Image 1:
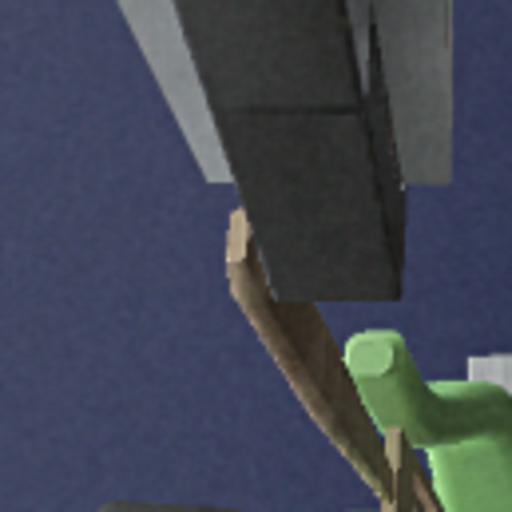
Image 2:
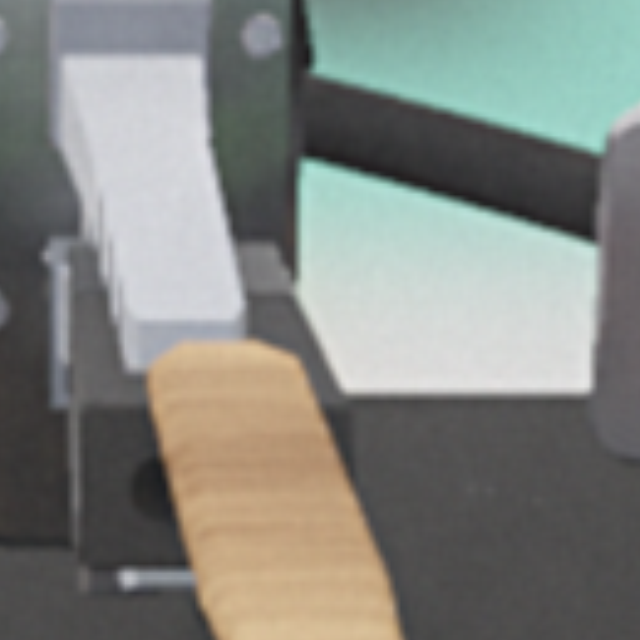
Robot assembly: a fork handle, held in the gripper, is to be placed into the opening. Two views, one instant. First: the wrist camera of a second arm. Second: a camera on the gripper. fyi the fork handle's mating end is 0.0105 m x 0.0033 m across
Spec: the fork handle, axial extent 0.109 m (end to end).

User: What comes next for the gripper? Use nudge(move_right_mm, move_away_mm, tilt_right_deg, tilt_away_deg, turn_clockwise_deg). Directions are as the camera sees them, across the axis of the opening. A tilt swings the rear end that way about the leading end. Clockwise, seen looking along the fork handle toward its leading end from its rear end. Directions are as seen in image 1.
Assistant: nudge(10.6, -4.1, -7, 5, 0)
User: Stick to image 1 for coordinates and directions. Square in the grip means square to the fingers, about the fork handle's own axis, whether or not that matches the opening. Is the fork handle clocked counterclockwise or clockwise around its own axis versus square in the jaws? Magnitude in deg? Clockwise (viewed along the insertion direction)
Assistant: 0°
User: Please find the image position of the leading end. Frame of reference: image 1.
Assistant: [238, 235]
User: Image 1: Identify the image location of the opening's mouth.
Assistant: [343, 212]
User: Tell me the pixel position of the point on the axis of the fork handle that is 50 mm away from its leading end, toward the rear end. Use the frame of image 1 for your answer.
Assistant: [353, 428]
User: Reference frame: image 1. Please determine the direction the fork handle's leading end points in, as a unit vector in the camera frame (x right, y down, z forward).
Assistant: [-0.13, -0.46, -0.88]
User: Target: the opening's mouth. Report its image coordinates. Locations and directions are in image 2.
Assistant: [216, 488]
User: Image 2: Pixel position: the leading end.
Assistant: [217, 355]
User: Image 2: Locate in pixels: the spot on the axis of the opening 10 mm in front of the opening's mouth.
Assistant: [226, 530]
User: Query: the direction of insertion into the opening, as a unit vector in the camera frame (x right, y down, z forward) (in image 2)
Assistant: [0.01, -0.20, 0.98]
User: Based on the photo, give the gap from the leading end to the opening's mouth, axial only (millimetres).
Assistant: 6.4 mm
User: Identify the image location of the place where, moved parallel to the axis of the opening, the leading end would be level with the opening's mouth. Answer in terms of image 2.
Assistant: [210, 334]
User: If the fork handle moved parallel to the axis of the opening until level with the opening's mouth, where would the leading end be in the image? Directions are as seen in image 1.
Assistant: [227, 206]
